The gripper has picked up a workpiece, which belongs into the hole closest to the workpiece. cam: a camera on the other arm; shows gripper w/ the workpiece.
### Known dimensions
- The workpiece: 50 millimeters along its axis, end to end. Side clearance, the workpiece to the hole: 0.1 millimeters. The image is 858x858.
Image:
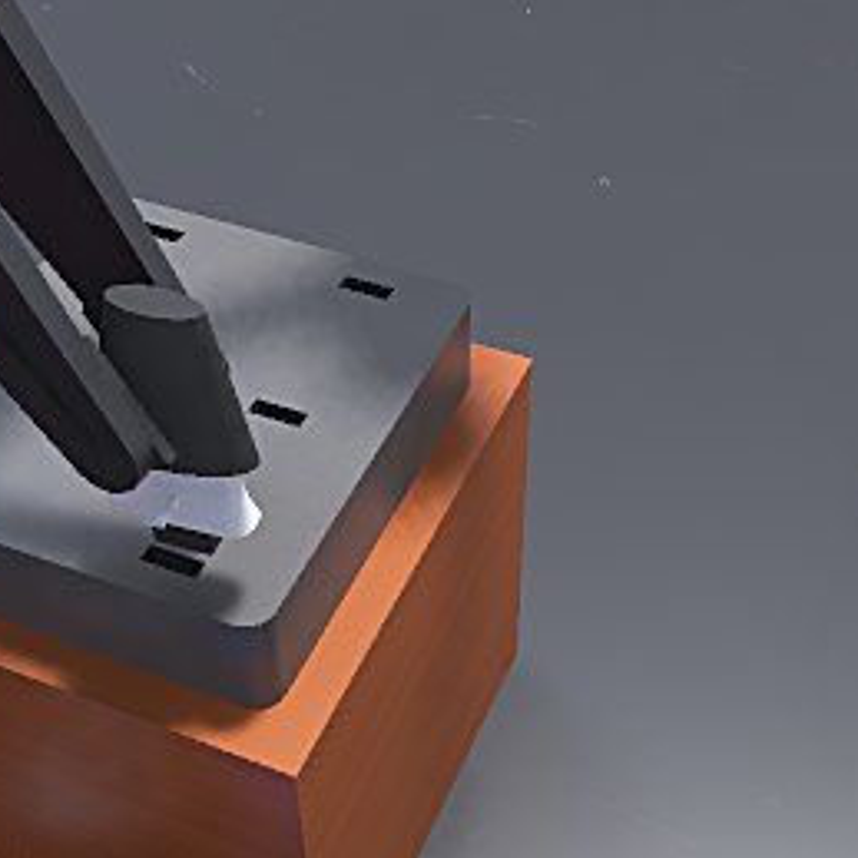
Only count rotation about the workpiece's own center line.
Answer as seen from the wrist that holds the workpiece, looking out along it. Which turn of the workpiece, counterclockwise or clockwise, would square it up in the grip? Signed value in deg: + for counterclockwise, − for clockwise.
-9

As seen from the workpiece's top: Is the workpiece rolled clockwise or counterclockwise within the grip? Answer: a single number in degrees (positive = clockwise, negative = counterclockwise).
-9

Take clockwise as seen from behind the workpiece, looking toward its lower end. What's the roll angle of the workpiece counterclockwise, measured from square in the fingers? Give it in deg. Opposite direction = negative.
9
